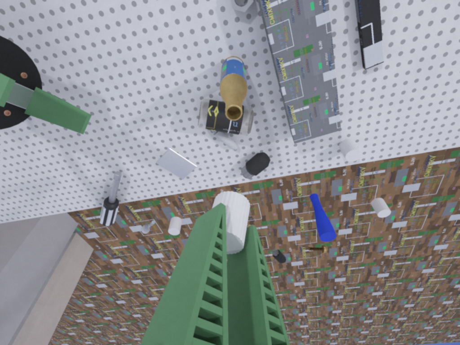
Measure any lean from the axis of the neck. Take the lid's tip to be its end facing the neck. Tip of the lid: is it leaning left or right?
Right.
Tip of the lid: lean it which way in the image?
Left
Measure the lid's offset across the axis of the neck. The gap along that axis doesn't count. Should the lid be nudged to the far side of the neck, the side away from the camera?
No
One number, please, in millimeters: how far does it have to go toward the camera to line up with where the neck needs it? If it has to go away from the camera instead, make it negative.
+12 mm
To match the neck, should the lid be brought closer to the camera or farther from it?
Closer
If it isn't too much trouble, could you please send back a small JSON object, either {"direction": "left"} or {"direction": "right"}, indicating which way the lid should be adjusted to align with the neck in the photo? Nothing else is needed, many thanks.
{"direction": "right"}
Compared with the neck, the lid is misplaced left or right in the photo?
Left
